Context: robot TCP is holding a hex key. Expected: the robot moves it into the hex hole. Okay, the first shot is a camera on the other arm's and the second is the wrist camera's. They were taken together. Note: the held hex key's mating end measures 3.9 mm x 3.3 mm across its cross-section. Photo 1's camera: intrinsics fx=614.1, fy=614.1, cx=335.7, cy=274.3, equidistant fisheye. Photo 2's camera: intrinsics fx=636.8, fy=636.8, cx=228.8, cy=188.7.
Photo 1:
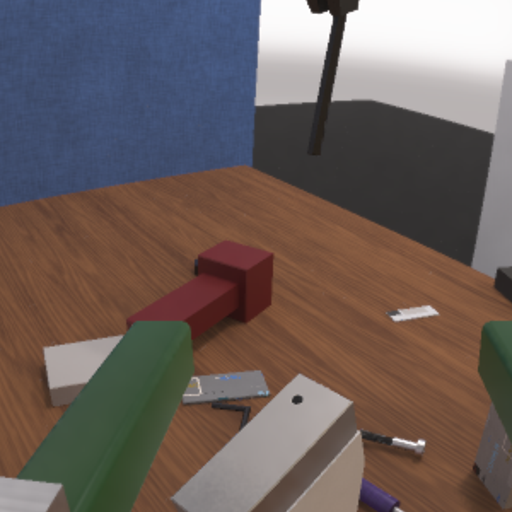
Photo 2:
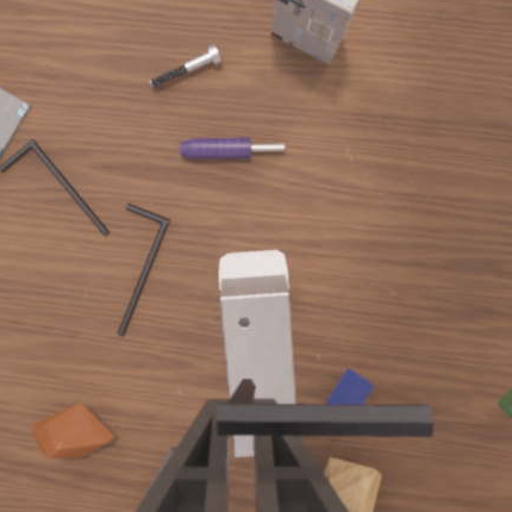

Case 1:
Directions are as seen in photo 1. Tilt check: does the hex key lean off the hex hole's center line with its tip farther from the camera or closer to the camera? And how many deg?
Closer, 20 deg
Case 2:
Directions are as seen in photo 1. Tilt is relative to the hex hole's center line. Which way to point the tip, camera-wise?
Away from the camera.
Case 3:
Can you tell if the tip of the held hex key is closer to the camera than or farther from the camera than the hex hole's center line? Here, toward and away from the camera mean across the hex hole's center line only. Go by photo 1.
Farther
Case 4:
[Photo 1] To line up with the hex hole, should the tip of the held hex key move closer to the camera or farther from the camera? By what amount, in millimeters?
Closer, 14.8 mm
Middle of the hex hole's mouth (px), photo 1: (297, 399)
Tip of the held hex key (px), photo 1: (313, 154)
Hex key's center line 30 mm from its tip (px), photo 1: (334, 46)
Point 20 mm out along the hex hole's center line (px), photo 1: (287, 359)
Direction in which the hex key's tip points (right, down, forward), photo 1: [-0.19, 0.94, 0.29]
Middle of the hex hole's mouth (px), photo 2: (244, 322)
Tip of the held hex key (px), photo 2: (247, 386)
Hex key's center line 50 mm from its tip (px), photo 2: (238, 408)
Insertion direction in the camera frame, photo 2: [0.01, -0.23, 0.97]
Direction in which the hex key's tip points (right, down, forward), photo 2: [0.05, 0.24, 0.97]
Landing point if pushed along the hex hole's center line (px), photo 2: (243, 258)
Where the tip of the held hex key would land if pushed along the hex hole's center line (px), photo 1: (343, 358)
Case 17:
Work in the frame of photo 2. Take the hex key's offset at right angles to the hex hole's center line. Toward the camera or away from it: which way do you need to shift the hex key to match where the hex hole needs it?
Away
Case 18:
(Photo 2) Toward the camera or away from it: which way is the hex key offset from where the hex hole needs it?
Toward
